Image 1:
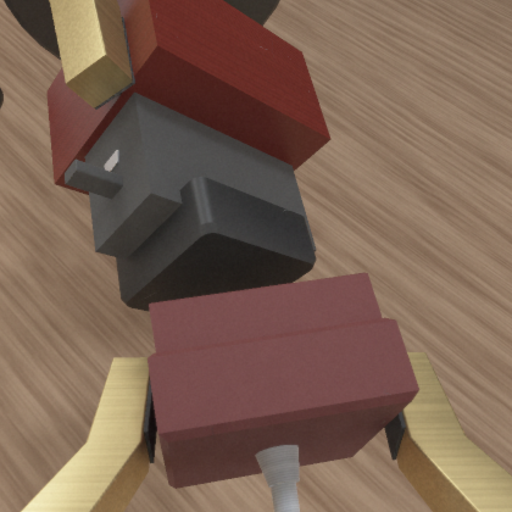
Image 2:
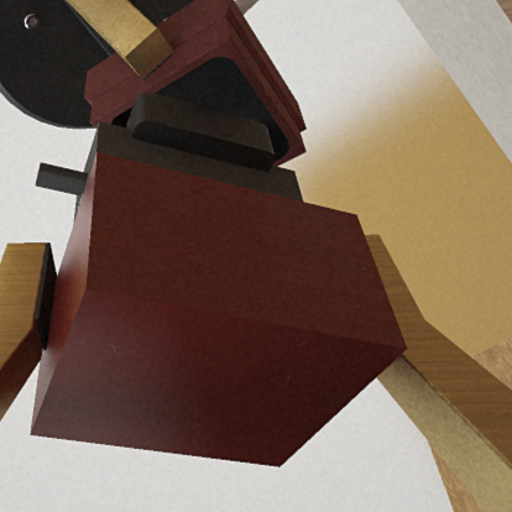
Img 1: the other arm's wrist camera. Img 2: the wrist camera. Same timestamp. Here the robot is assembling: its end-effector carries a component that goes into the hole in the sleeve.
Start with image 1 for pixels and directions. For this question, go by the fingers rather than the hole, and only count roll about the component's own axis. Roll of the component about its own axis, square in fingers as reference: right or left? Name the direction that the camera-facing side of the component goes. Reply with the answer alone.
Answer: Left

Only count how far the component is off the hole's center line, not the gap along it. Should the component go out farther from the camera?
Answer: Yes

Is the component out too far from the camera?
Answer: No

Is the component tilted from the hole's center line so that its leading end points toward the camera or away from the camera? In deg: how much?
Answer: 0°

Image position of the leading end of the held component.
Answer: (219, 286)

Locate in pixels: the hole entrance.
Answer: (250, 333)

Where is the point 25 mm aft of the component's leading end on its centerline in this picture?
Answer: (199, 186)

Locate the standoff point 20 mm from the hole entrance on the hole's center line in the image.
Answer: (231, 248)

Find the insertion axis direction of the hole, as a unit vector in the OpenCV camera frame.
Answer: [0.18, 0.90, -0.39]

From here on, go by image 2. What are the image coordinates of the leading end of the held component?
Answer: (182, 157)

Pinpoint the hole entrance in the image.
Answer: (200, 138)

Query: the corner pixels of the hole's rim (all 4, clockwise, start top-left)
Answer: (102, 124), (226, 49), (295, 151), (180, 209)

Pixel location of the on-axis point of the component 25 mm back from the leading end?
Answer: (189, 236)

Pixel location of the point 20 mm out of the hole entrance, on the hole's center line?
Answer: (207, 193)

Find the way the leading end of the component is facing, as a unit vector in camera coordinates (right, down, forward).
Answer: [-0.02, -0.70, 0.72]

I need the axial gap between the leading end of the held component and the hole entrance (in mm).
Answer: 9.9

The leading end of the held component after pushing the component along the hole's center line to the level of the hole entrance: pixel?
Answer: (180, 131)

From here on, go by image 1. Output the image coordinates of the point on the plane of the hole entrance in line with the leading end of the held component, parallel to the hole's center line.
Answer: (229, 330)

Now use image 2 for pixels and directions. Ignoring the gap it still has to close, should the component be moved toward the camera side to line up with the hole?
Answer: No

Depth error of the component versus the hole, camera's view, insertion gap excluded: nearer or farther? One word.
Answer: nearer
